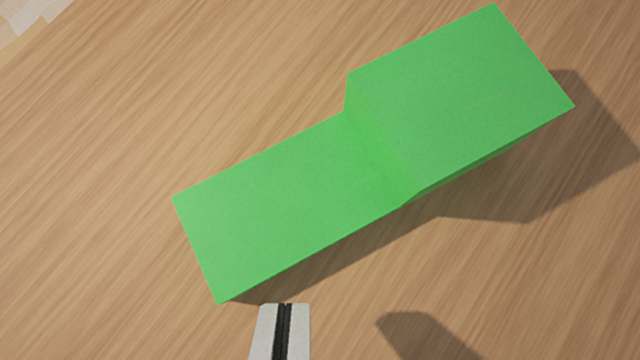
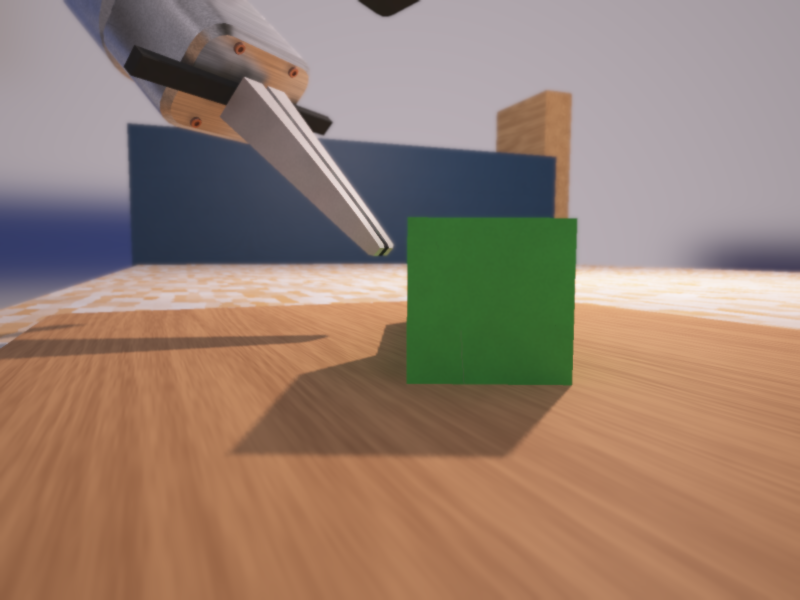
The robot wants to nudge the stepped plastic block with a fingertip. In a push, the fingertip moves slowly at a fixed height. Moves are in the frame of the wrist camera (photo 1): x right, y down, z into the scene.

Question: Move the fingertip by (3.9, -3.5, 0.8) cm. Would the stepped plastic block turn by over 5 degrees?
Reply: Yes

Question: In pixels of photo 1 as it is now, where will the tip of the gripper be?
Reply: (427, 173)
